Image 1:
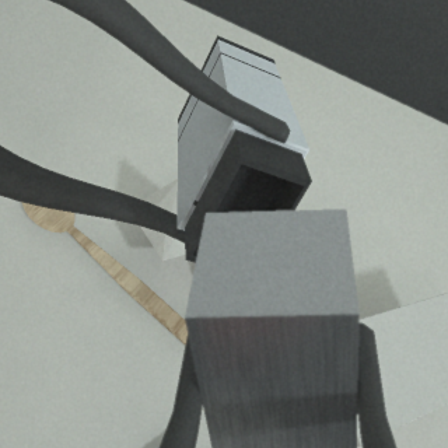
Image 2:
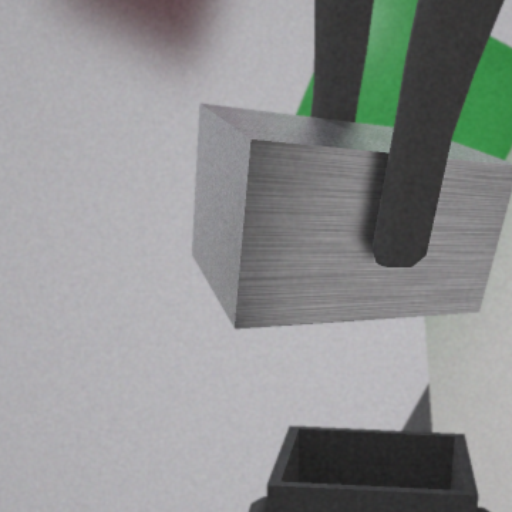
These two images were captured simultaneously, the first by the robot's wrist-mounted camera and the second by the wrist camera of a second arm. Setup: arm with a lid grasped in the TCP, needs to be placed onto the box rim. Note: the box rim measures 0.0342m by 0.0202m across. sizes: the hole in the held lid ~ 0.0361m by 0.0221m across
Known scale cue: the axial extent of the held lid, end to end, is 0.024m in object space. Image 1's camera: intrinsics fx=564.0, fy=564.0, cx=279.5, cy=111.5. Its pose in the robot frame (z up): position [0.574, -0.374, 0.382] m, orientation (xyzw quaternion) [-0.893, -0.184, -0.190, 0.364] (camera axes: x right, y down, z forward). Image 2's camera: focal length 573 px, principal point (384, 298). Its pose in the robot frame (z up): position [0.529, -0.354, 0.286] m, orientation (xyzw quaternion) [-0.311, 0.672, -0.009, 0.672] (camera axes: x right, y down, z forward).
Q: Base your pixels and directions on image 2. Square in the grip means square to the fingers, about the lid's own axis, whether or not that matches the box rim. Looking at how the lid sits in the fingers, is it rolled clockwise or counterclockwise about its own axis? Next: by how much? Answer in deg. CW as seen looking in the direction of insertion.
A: counterclockwise, 3°
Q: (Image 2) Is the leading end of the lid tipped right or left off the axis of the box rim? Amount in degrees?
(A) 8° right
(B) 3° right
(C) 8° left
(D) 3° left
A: C
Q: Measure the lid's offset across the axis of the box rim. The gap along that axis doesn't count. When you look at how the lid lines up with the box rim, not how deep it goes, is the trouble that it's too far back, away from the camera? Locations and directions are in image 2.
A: Yes
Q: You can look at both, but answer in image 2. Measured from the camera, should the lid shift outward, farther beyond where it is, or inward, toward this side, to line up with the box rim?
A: Inward
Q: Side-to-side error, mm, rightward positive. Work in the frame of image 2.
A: -7.6 mm
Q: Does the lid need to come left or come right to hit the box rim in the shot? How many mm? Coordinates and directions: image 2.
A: Right, 7.6 mm
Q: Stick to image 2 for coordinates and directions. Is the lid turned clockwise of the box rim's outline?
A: No.
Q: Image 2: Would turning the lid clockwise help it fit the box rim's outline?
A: Yes.
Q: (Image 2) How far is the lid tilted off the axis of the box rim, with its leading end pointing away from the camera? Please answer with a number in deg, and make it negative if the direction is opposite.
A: 8
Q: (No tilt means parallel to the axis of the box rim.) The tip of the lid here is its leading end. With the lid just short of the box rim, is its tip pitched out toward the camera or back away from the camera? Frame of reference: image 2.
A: Back away from the camera
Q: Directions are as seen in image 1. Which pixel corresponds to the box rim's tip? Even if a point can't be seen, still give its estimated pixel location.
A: (247, 221)
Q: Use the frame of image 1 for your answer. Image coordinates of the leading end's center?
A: (281, 285)
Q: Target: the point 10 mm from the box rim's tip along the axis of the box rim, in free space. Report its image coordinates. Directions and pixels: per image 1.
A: (252, 246)
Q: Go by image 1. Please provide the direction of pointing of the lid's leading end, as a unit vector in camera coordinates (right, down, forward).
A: [0.02, -0.50, 0.86]
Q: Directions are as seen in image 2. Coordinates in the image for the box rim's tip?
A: (374, 457)
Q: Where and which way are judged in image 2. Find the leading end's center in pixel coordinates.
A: (335, 284)
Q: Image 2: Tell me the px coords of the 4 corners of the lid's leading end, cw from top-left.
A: (191, 256), (400, 255), (479, 313), (234, 330)
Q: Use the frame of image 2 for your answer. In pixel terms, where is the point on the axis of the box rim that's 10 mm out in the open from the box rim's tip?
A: (376, 405)
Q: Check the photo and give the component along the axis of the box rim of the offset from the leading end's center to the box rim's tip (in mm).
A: 31.1 mm
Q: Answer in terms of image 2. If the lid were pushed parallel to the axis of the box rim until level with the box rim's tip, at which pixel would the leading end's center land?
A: (332, 453)
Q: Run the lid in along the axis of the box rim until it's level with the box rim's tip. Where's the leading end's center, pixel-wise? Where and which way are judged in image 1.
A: (262, 198)
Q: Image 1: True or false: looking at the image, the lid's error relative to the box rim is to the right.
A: True
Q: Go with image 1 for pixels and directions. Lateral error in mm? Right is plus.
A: 4.8 mm
